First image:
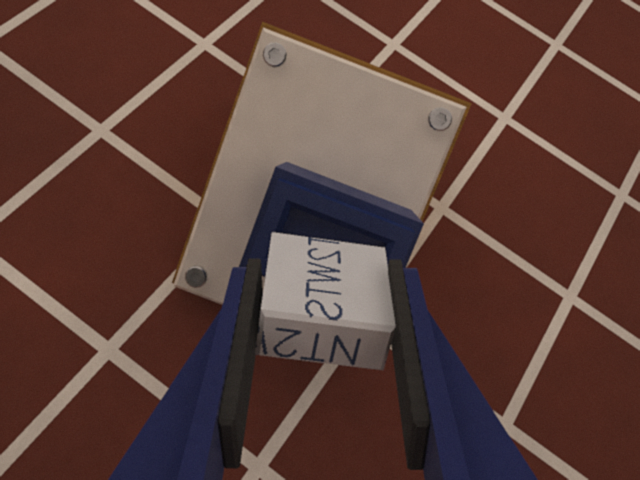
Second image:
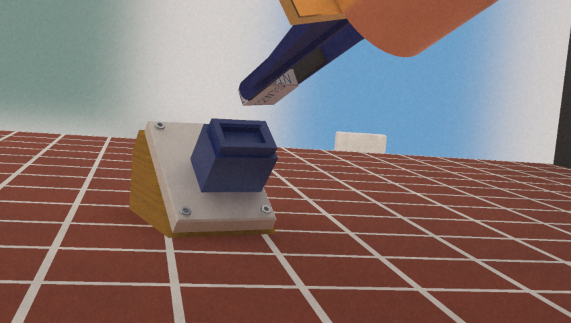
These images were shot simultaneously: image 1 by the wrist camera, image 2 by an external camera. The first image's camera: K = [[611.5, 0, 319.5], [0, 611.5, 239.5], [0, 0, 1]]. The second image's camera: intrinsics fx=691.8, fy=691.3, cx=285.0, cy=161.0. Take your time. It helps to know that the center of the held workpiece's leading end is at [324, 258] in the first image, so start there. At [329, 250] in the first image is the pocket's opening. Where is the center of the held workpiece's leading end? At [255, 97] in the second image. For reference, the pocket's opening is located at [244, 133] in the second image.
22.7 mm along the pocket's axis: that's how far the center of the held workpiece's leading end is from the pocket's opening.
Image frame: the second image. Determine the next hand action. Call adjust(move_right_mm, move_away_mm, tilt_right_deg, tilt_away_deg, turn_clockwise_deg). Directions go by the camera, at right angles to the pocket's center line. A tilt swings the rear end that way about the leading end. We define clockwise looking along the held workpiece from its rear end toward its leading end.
adjust(2.4, -1.4, -19, 13, 11)
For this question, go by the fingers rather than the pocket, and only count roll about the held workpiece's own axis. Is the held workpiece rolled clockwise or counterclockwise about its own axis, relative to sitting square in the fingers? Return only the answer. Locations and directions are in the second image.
Clockwise
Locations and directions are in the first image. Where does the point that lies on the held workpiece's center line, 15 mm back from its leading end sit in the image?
[324, 311]
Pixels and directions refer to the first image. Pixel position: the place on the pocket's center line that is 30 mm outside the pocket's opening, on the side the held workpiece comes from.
[325, 282]
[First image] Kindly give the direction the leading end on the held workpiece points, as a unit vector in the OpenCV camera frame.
[0.01, -0.54, 0.84]
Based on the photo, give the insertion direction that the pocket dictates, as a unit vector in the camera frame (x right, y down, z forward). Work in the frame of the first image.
[0.04, -0.17, 0.99]
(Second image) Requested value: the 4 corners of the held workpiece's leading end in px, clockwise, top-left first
[238, 91], [267, 90], [271, 104], [242, 105]
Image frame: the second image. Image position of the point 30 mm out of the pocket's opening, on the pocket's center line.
[263, 90]
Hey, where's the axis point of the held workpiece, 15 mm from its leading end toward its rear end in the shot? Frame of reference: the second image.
[272, 84]
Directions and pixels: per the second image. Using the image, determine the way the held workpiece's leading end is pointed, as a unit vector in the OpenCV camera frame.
[-0.59, 0.37, 0.72]
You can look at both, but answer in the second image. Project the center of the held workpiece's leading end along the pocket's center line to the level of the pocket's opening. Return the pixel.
[241, 129]
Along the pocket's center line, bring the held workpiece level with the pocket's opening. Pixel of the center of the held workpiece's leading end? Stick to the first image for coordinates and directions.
[328, 238]
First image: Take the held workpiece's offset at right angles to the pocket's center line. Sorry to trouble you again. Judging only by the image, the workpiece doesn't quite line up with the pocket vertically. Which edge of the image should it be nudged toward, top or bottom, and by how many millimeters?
Bottom, 2.7 mm
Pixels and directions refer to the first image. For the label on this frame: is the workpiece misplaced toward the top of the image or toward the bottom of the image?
Top
